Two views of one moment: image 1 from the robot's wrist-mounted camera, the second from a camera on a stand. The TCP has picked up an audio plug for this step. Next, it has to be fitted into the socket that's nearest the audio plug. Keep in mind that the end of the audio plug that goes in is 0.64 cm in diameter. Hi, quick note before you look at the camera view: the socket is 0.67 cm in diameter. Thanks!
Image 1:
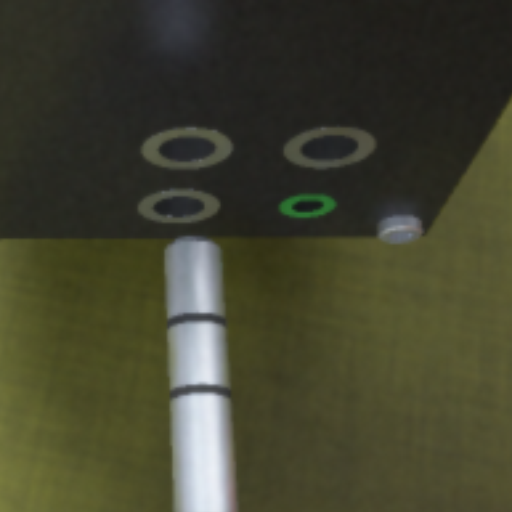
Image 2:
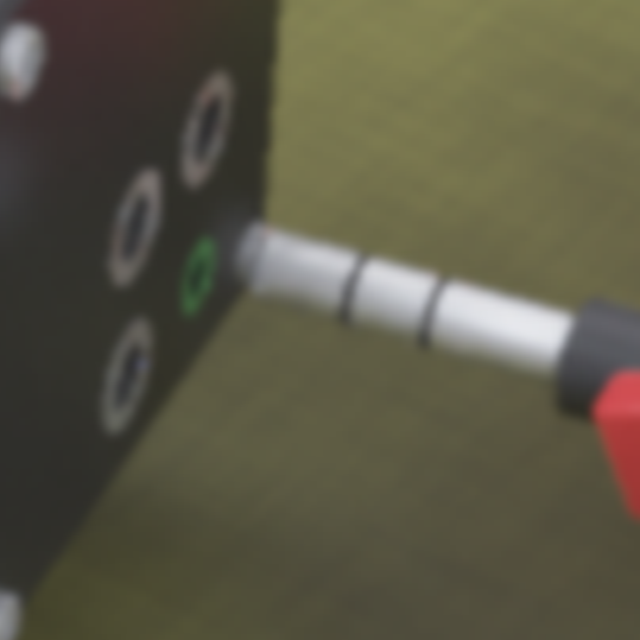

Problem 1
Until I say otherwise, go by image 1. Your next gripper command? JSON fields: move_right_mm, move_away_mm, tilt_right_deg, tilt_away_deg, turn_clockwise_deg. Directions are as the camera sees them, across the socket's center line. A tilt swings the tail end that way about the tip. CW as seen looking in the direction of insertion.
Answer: {"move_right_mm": 0.0, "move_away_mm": 0.0, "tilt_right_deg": 0, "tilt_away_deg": 0, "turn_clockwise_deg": 0}
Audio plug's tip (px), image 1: [192, 243]
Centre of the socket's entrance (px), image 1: [187, 148]
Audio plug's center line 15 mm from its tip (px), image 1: [199, 377]
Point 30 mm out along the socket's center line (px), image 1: [201, 408]
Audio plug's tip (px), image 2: [258, 262]
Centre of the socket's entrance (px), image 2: [135, 227]
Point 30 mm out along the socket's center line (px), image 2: [450, 318]
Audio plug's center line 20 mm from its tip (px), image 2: [469, 324]
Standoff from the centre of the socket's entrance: 11.8 mm
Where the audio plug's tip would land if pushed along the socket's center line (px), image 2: [135, 227]
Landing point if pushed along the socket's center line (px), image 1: [187, 148]
